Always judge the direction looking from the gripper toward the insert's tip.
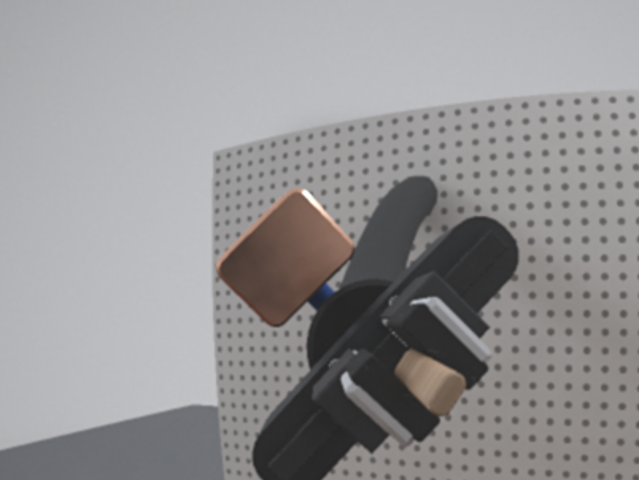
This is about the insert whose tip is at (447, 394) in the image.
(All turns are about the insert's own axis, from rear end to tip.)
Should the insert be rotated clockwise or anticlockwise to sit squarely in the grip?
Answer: Anticlockwise
